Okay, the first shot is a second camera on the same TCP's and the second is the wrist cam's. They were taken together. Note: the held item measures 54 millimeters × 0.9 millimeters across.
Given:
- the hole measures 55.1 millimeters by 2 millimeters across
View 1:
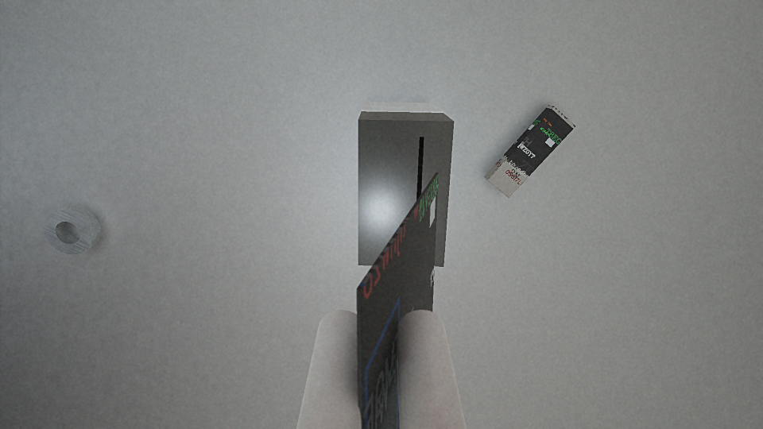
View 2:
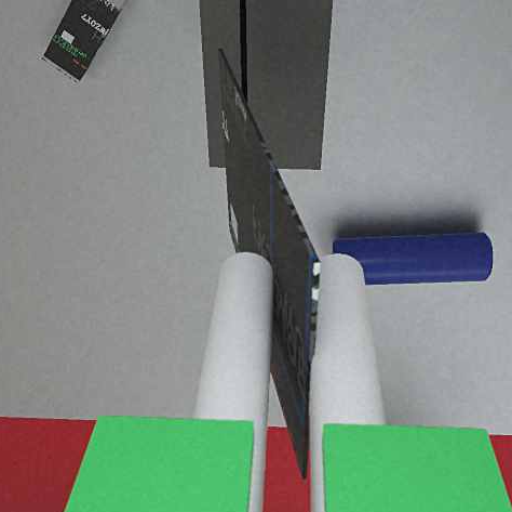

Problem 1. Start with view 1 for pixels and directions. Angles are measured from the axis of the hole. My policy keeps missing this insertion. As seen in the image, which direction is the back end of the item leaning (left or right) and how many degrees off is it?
Left, 14 degrees
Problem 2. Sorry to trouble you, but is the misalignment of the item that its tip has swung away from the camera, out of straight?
Yes
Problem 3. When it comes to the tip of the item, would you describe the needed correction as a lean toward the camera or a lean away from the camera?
Toward
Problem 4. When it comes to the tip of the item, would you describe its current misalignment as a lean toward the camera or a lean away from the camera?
Away
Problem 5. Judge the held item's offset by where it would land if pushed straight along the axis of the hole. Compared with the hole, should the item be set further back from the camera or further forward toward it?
Further forward
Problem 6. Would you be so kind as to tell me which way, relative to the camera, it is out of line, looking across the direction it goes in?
Away from the camera
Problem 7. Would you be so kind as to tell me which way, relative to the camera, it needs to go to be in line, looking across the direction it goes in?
Toward the camera
